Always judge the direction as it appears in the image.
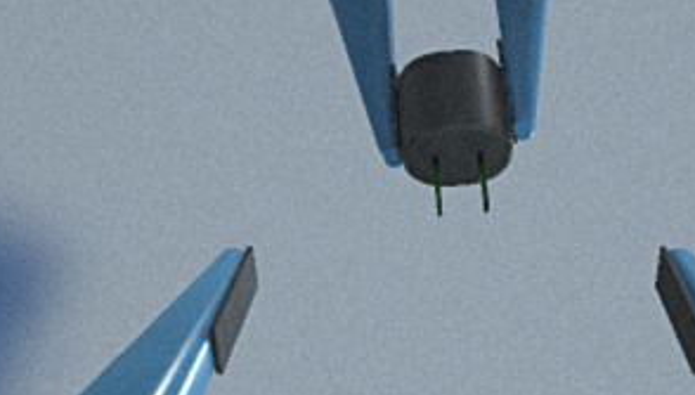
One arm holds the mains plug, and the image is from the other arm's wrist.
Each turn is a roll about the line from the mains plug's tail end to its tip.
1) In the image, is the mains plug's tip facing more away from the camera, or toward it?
toward
